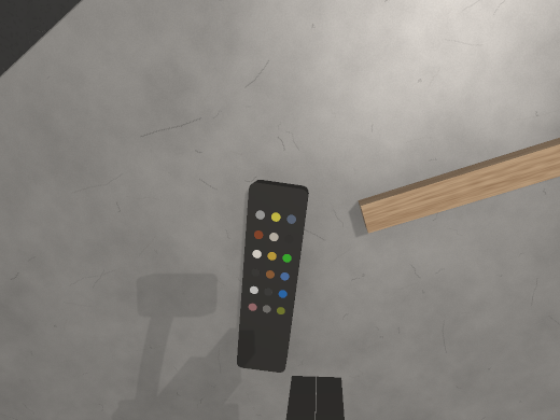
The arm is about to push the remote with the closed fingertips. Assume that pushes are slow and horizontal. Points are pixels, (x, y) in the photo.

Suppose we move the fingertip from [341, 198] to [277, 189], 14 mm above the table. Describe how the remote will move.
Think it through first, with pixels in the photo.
In the photo, it goes mostly left.
The center of mass is at [270, 283].
The push's line passes above the center of mass.
Pushing left, above the center of mass, turns it counterclockwise.
Answer: It slides, and turns counterclockwise by about 15° (seen from above).
